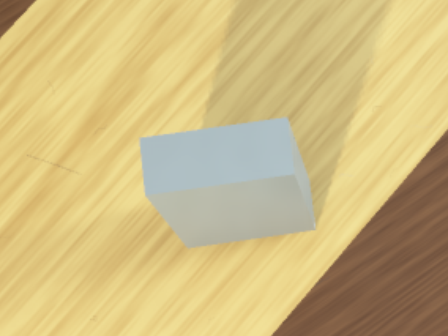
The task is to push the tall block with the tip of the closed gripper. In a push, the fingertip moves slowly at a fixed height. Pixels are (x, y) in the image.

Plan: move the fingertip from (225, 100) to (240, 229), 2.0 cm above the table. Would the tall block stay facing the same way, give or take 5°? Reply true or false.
false
